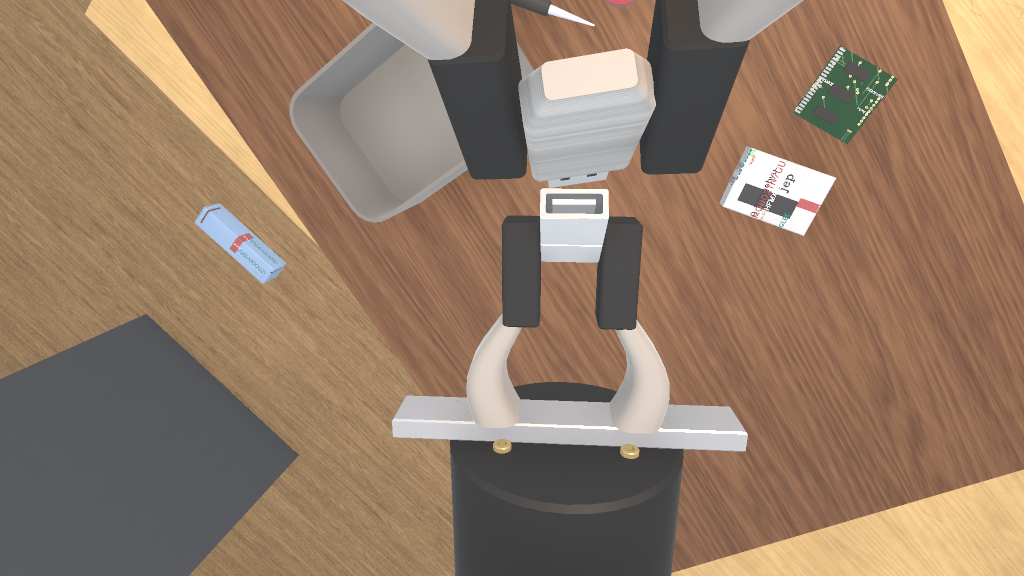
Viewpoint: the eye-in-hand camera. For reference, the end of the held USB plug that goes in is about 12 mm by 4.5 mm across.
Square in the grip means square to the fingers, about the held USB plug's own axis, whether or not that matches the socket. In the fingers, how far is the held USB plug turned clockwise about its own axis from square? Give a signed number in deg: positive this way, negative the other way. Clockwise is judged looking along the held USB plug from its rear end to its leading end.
-8
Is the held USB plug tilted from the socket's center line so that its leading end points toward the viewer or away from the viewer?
Away
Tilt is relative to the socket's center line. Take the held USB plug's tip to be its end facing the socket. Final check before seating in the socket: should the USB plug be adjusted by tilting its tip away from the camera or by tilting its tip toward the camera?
It should be adjusted by tilting its tip 18° toward the camera.
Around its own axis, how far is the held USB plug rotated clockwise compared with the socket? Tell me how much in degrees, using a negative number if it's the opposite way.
-9
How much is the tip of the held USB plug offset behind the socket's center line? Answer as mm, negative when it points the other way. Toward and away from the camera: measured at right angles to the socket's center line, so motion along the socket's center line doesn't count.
2.3
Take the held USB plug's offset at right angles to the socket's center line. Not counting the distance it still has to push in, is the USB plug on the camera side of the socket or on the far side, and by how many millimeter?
On the far side, 2.3 mm.
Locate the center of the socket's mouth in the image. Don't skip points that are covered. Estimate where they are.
(574, 203)
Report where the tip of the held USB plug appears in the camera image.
(575, 173)
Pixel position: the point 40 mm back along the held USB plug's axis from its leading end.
(586, 92)
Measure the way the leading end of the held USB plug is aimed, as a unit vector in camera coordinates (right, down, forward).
[0.08, 0.05, 1.00]
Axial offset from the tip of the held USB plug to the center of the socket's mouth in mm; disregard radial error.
8.3 mm
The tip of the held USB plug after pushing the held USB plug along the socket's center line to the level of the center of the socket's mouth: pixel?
(574, 194)
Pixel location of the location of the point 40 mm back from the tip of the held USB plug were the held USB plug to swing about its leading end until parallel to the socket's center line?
(590, 9)
